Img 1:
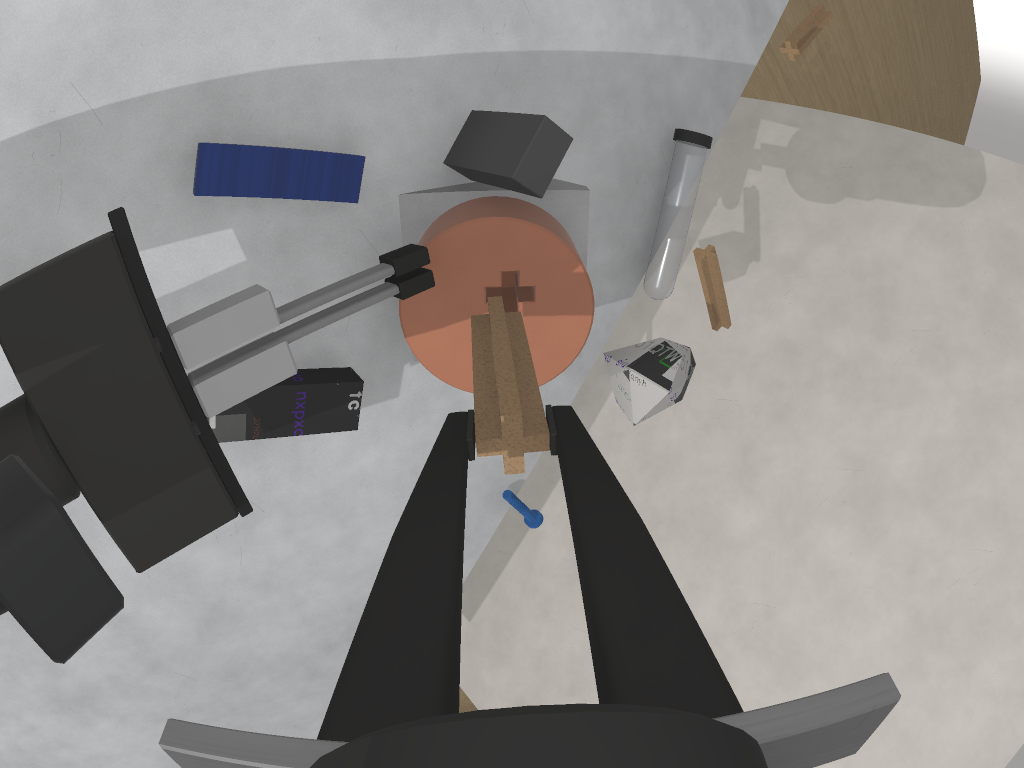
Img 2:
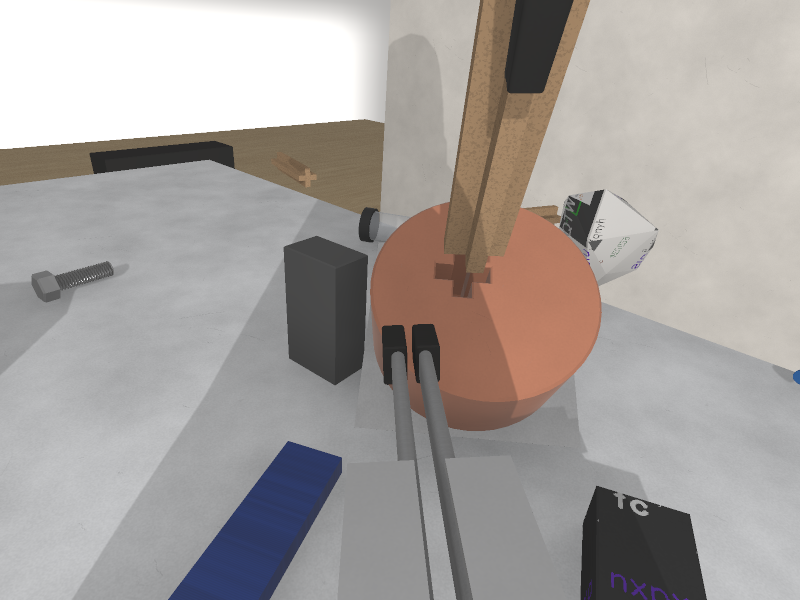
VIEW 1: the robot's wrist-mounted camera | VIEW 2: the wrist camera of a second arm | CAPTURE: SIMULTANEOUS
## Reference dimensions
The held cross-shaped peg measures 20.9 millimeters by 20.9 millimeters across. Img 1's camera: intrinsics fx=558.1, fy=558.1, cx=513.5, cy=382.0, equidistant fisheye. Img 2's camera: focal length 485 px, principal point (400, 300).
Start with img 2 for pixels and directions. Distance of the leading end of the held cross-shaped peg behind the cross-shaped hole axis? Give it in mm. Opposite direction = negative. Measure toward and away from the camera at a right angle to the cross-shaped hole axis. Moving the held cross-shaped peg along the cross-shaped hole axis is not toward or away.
-7

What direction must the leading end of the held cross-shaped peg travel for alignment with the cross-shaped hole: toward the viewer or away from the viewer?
away

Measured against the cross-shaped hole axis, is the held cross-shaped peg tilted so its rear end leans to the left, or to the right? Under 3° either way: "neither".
neither

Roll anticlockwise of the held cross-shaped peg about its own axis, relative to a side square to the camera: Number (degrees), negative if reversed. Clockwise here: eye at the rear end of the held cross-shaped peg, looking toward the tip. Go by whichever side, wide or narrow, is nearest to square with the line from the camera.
13

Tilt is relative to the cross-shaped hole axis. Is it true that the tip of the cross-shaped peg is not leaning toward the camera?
No

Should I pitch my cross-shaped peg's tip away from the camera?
Yes.

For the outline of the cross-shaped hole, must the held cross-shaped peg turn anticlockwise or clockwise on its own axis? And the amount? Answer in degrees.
2° clockwise

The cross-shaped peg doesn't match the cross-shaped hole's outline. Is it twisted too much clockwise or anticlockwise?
anticlockwise
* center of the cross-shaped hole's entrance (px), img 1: (510, 295)
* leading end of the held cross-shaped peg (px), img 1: (496, 319)
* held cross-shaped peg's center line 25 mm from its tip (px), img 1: (499, 346)
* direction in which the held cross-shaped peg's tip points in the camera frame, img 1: [-0.08, -0.50, 0.86]
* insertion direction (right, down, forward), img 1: [-0.04, -0.52, 0.86]
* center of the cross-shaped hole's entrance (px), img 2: (463, 272)
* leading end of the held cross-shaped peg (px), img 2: (473, 248)
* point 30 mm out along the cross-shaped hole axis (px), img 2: (474, 227)
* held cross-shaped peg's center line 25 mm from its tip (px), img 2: (485, 199)
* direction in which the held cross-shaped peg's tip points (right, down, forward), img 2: [-0.02, 0.51, 0.86]
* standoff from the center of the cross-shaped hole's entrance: 27 mm
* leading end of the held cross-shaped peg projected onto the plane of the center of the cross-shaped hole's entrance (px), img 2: (463, 286)
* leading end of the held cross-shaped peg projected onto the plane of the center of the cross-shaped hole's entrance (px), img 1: (495, 295)
